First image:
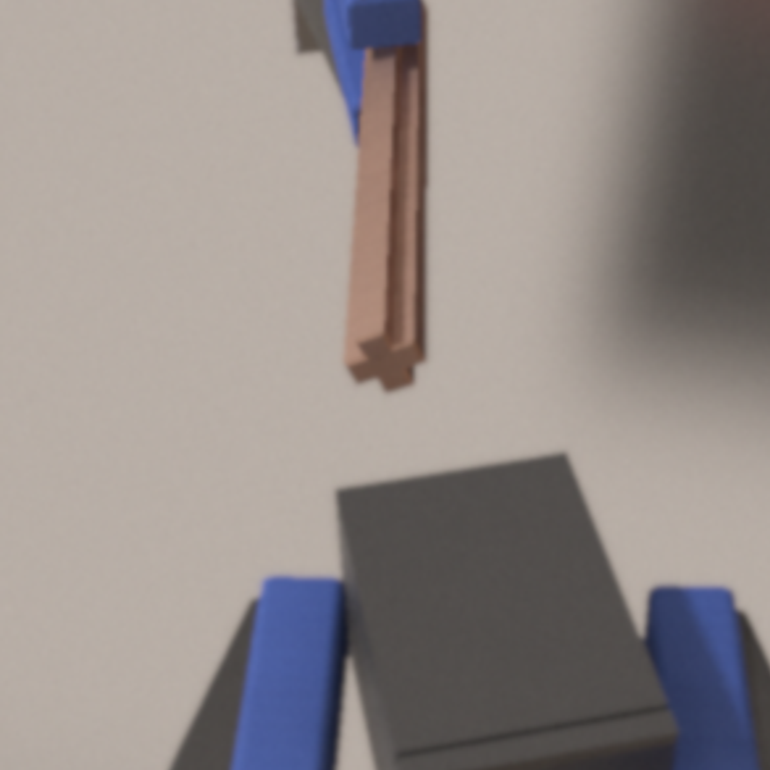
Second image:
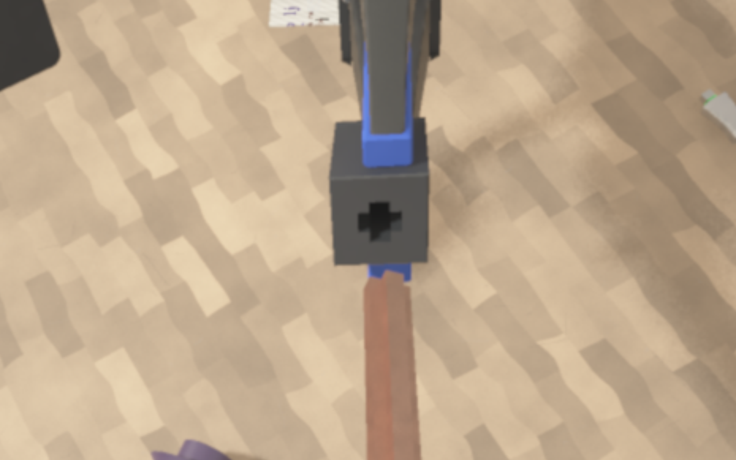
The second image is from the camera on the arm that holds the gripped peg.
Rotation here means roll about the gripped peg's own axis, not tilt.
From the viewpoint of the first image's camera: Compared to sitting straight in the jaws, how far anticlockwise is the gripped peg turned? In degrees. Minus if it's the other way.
21.9
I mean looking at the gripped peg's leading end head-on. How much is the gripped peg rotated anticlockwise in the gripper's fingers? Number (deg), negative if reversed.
21.9
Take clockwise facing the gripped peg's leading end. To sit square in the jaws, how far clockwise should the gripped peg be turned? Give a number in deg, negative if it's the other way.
21.9
